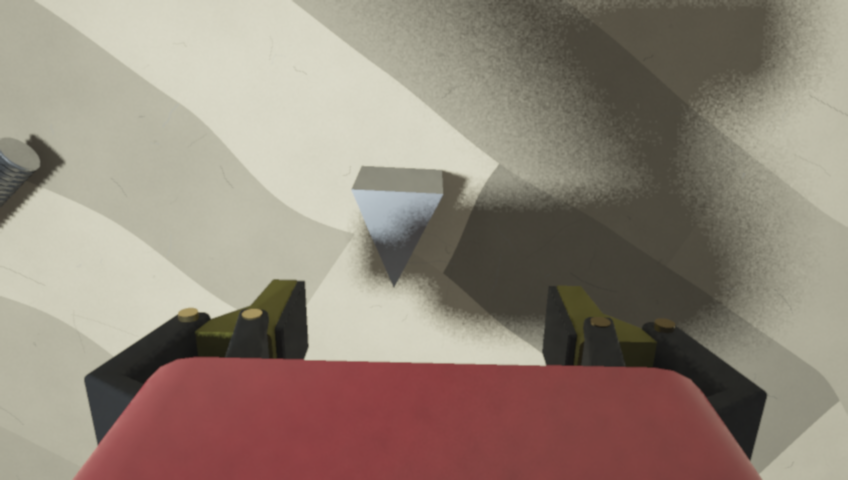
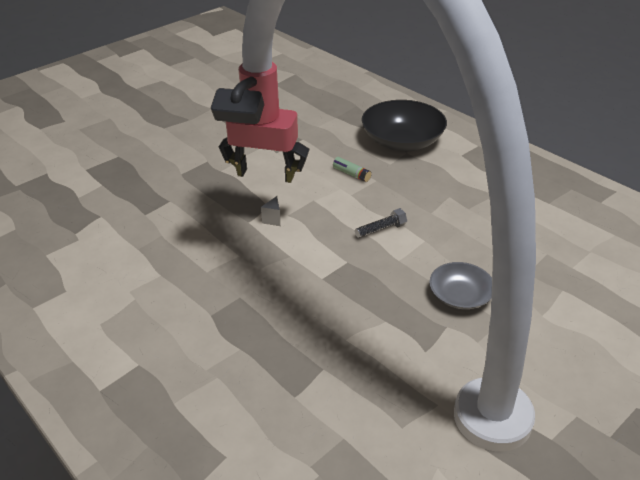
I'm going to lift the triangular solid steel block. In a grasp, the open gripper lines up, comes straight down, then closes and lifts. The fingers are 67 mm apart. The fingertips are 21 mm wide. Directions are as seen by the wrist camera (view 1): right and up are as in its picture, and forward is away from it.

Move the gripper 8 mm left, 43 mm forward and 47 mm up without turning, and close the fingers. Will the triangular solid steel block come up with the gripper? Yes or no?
Yes

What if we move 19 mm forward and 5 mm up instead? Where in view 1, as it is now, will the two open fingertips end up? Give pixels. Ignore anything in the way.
(318, 289) and (533, 294)

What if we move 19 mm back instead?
(293, 323) and (559, 329)

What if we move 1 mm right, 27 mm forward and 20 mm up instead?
(327, 242) and (532, 246)
